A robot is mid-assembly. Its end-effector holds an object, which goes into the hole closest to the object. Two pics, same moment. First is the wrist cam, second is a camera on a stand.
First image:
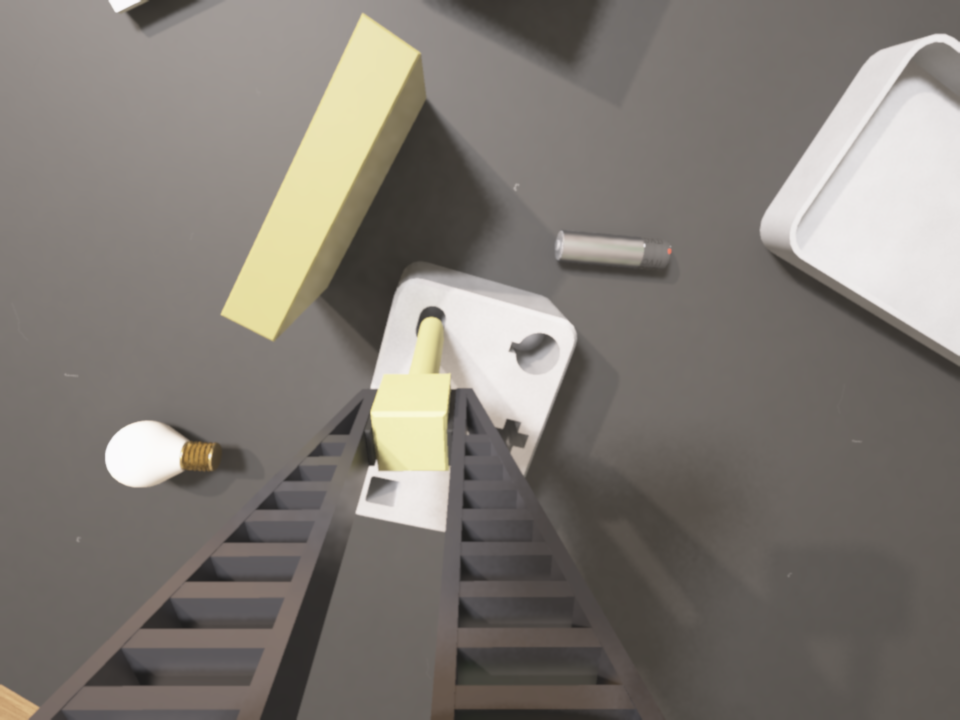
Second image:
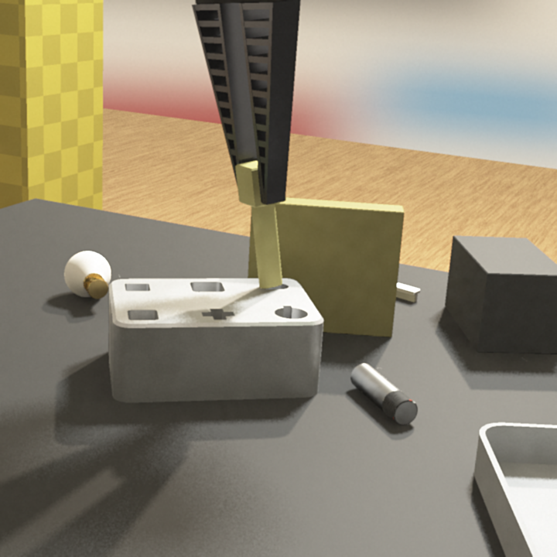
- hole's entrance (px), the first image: [430, 325]
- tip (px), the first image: [432, 333]
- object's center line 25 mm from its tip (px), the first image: [426, 363]
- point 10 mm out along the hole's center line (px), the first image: [430, 332]
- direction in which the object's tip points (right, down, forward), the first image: [0.00, -0.45, 0.89]
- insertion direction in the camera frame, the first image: [-0.07, -0.33, 0.94]
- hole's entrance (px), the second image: [275, 286]
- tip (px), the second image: [270, 285]
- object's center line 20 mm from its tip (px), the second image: [267, 252]
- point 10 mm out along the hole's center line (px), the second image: [276, 270]
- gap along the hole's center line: 1.1 mm
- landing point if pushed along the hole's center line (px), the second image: [270, 287]
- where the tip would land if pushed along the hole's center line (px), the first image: [432, 332]

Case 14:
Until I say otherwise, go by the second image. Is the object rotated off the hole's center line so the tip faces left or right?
right

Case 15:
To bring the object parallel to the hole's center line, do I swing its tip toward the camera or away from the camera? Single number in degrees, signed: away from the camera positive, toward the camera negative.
0

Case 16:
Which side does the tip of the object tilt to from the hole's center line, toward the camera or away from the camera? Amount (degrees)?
0 deg

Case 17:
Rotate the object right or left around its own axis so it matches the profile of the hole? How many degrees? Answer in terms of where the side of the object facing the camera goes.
18 deg left
